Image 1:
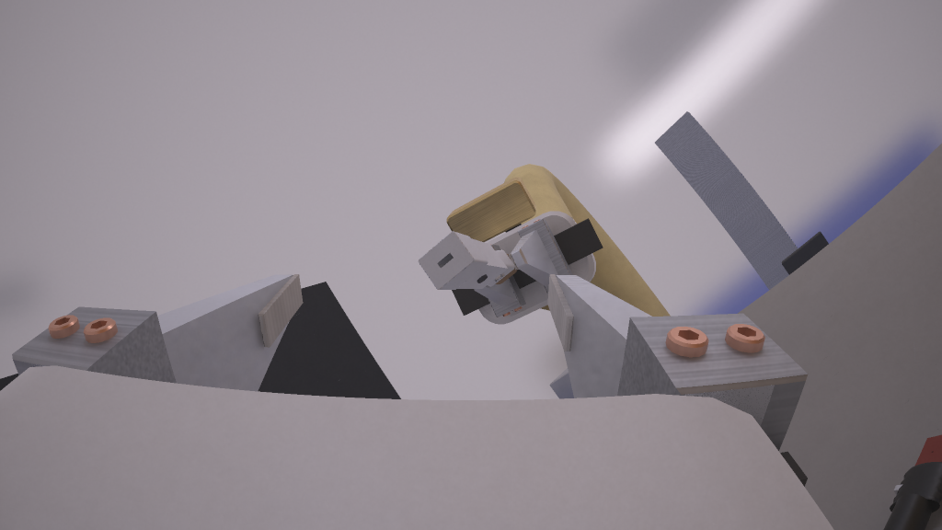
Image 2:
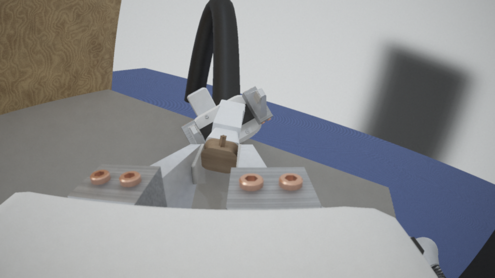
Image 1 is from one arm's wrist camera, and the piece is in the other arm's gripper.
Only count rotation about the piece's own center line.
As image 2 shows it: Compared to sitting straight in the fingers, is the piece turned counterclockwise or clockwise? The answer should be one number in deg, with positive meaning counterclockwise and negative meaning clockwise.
-12
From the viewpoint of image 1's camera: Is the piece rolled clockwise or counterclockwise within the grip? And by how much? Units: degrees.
Counterclockwise, 12°
